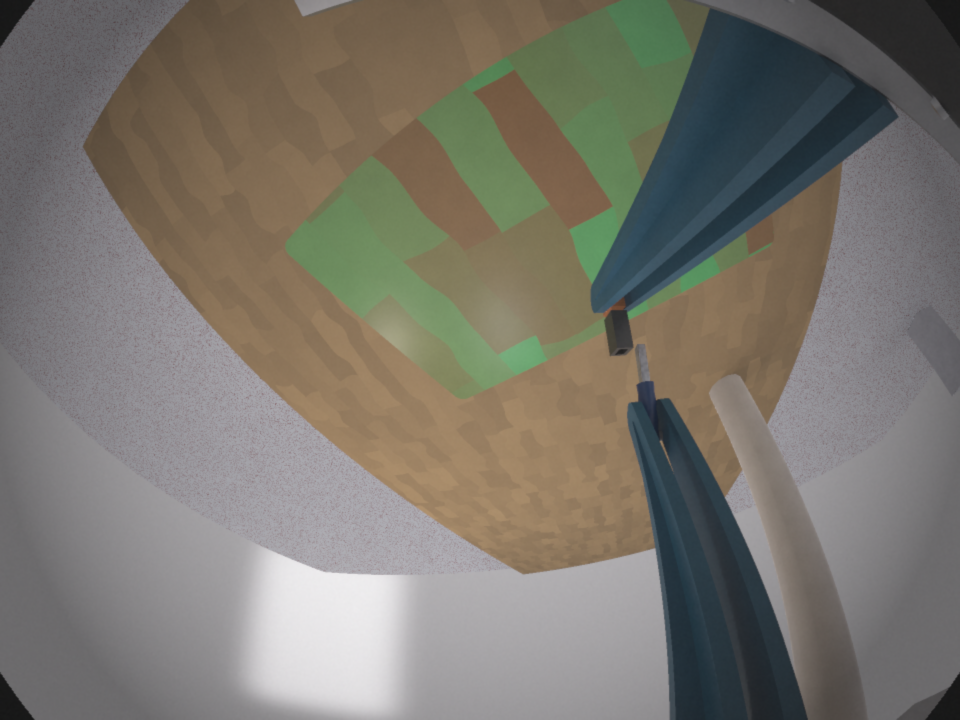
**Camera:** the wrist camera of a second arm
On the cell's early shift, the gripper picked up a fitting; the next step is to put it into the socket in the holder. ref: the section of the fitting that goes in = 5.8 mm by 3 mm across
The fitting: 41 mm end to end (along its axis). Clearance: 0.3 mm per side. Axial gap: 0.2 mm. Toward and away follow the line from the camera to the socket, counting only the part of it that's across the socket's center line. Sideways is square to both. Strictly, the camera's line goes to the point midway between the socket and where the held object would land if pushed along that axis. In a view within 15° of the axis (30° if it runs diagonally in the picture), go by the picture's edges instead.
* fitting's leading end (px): (639, 346)
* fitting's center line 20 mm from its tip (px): (647, 403)
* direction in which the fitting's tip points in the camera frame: [-0.01, -0.95, 0.30]
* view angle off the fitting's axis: 72 deg
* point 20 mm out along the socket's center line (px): (629, 407)
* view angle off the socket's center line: 73 deg
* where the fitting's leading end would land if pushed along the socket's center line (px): (639, 345)
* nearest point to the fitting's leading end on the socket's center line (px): (621, 352)
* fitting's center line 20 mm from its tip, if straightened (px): (648, 403)
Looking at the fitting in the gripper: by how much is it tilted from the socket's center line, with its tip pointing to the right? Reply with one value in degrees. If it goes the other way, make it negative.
+1
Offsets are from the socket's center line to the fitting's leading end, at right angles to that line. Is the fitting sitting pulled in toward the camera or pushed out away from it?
Pulled in toward the camera, 3.5 mm.
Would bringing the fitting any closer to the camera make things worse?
Yes
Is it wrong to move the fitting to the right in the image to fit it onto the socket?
Yes
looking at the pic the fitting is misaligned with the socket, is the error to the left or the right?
to the right
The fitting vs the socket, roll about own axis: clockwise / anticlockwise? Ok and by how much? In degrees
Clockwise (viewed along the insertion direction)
Can't tell exactly from this view: somewhere between 2 deg clockwise and 27 deg anticlockwise. I'd look again from closer, or from another side.
